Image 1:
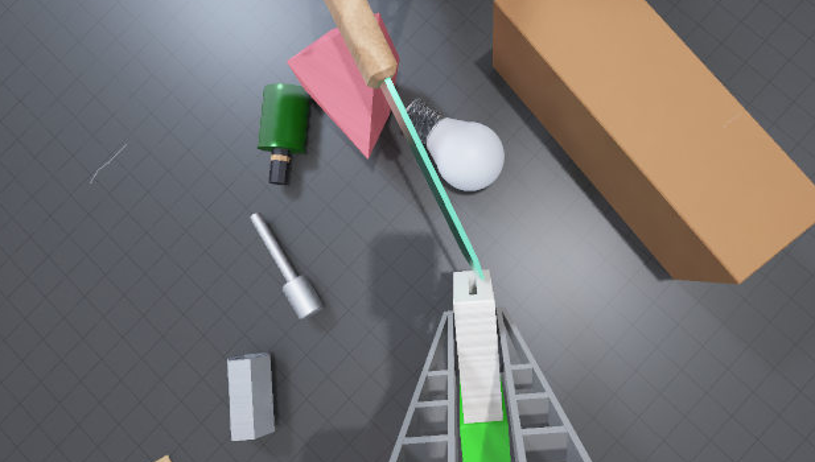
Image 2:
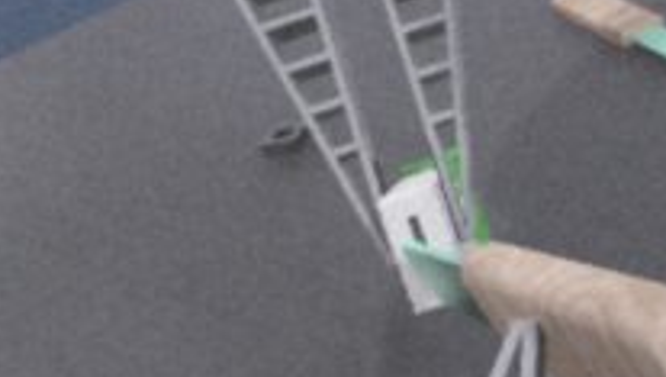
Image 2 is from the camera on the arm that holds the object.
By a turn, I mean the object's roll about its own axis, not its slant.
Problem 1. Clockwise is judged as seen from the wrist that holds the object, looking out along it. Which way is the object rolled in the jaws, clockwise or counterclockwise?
counterclockwise
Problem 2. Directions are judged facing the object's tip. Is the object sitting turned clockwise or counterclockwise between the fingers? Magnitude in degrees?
clockwise, 30 degrees
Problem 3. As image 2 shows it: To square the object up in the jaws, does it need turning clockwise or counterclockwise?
clockwise
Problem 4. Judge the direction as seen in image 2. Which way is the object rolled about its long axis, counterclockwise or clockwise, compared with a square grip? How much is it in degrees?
counterclockwise, 30 degrees
